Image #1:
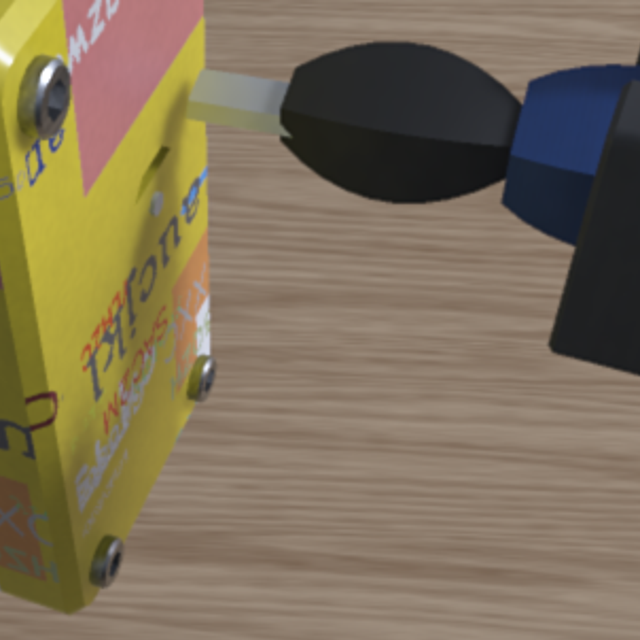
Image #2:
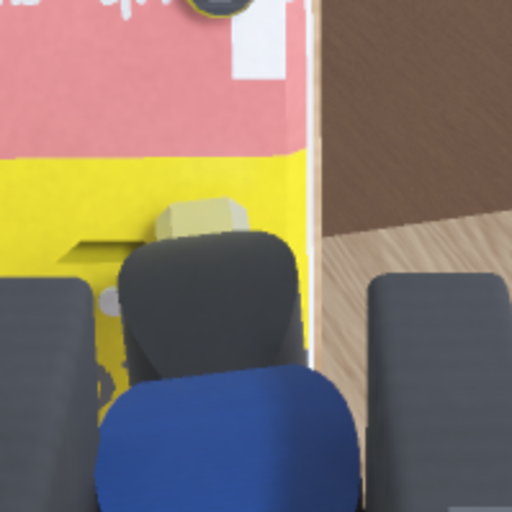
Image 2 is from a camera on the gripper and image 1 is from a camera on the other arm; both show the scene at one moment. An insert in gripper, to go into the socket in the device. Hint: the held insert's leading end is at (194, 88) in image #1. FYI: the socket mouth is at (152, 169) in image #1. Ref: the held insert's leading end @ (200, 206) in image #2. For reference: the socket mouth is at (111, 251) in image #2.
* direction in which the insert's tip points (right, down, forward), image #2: [-0.09, -0.30, 0.95]
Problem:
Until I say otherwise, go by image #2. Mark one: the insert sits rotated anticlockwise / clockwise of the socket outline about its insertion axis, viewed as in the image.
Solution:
anticlockwise
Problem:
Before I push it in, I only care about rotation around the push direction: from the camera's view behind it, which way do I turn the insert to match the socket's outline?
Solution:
Clockwise
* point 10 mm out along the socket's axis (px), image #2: (97, 324)
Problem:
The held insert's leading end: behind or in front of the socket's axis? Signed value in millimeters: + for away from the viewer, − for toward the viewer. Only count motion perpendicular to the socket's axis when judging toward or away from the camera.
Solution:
-4.9
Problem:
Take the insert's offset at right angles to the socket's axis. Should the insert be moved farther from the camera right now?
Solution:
Yes
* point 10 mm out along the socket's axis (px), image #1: (266, 197)
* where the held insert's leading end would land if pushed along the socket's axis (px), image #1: (178, 85)
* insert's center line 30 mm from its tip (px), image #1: (563, 150)
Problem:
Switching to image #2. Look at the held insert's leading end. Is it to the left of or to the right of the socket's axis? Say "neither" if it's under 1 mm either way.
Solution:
right
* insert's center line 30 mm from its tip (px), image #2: (227, 456)
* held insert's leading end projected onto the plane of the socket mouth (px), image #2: (201, 197)
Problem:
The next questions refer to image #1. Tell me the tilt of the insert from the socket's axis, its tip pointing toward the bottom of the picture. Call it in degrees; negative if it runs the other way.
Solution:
3
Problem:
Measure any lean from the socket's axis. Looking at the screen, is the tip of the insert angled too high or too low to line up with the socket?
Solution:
Too low
